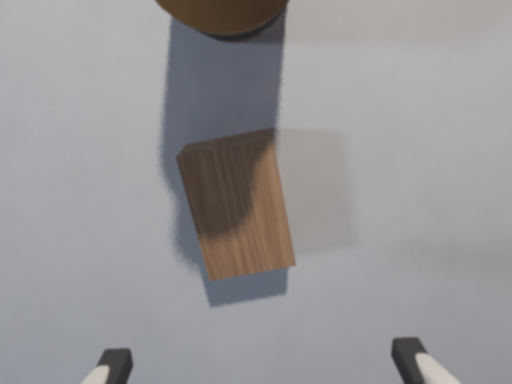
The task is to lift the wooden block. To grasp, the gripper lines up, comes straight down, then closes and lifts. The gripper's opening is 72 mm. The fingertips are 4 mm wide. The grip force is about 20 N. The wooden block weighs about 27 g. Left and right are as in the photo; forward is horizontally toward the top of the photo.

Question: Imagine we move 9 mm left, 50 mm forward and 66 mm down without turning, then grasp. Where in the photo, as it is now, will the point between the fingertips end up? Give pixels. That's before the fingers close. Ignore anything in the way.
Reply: (234, 131)

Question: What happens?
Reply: It slips out as the fingers close.
